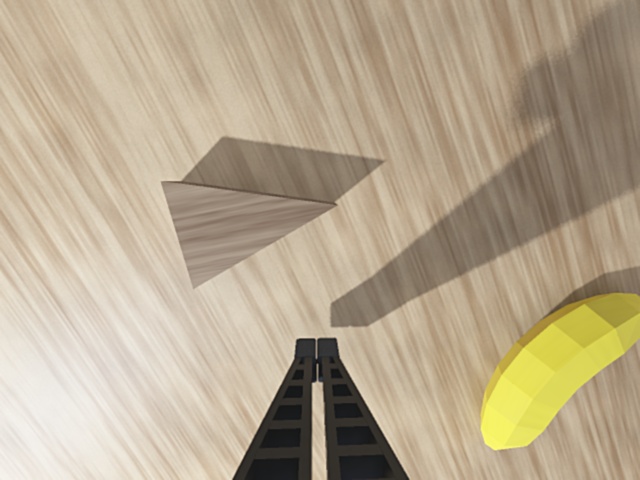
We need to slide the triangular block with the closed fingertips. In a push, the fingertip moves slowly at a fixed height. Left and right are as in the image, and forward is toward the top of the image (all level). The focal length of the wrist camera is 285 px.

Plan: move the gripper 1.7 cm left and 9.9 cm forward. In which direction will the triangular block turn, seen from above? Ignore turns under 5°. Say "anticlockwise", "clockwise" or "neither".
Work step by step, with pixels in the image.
The push goes from [316, 350] to [279, 153].
In the image, it goes mostly up.
The center of mass is at [236, 223].
The push's line passes right of the center of mass.
Pushing up, right of the center of mass, turns it counterclockwise.
Answer: anticlockwise
